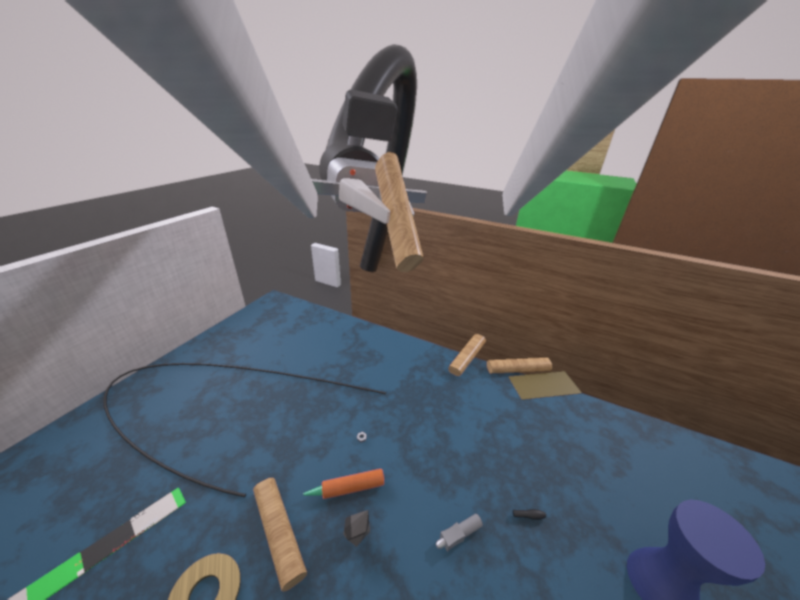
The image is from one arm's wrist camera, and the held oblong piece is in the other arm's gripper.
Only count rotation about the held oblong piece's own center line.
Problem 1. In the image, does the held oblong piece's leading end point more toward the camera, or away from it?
Toward
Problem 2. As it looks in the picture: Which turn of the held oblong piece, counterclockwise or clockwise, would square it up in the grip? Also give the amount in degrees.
Counterclockwise, 13.5 deg
